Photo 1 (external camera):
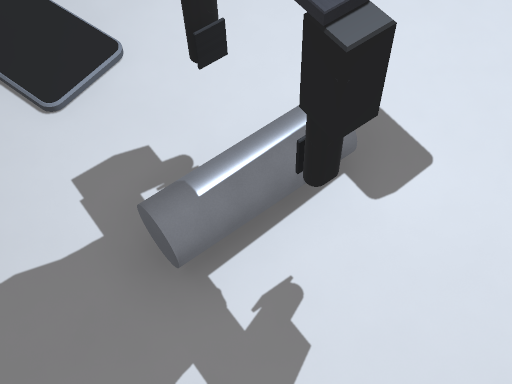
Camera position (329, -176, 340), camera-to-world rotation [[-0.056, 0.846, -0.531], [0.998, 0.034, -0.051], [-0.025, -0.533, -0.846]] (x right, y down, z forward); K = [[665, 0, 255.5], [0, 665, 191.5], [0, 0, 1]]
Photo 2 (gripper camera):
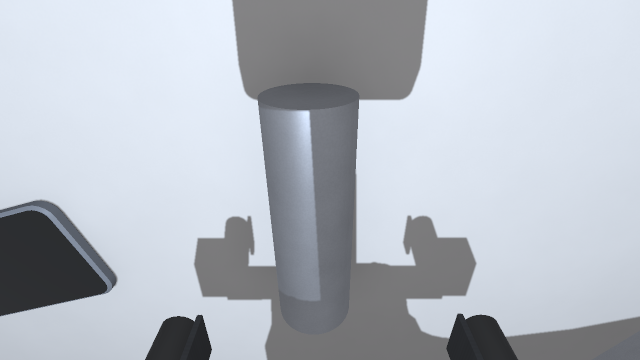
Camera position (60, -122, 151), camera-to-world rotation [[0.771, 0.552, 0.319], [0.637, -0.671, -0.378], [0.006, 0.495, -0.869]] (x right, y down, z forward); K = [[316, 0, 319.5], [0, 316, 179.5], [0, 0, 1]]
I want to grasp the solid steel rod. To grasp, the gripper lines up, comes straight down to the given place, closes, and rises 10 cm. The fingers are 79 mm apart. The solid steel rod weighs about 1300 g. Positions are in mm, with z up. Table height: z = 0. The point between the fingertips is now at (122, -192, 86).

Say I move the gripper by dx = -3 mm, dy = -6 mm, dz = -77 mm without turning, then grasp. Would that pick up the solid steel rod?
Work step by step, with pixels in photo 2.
Open fingertips: (239, 205) and (385, 205)
Their height above the table: 9 mm
Way in: clear.
The fingers overlap it by 33 mm from their tips.
Width at the pads: 41 mm
Once gripped, the pads press on it head-on.
Weight: about 1300 g
Center of mass: (312, 219), 1 mm horizontally from the middle of where it's gripped
The pads can hold that.
Answer: Yes
